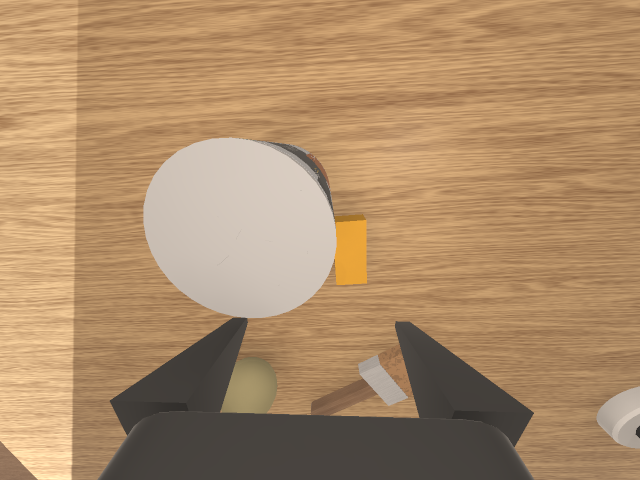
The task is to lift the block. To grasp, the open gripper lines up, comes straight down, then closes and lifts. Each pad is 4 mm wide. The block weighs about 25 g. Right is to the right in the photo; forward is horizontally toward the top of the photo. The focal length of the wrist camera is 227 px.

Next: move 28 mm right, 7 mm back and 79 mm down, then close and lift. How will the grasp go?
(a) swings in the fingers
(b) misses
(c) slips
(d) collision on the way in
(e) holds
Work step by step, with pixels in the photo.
Open fingertips: [307, 264] and [400, 266]
Their height above the table: 11 mm
Way in: clear.
The fingers overlap it by 6 mm from their tips.
Width at the pads: 27 mm
Once gripped, the pads press on it about 5° from head-on.
Weight: about 25 g
Center of mass: [349, 250], 14 mm horizontally from the middle of where it's gripped
The pads can hold that.
Answer: e

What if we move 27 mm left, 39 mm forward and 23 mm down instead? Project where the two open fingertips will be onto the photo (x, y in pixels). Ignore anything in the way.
[207, 240] and [346, 243]

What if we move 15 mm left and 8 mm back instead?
[222, 331] and [366, 334]

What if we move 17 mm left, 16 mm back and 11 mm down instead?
[229, 328] and [359, 331]

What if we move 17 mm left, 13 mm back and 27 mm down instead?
[237, 307] and [356, 310]

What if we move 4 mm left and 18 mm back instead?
[244, 344] and [384, 347]

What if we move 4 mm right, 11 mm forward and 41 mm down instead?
[269, 267] and [386, 269]

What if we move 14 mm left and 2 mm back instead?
[222, 322] and [369, 326]

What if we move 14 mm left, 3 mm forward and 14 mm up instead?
[211, 335] and [376, 339]
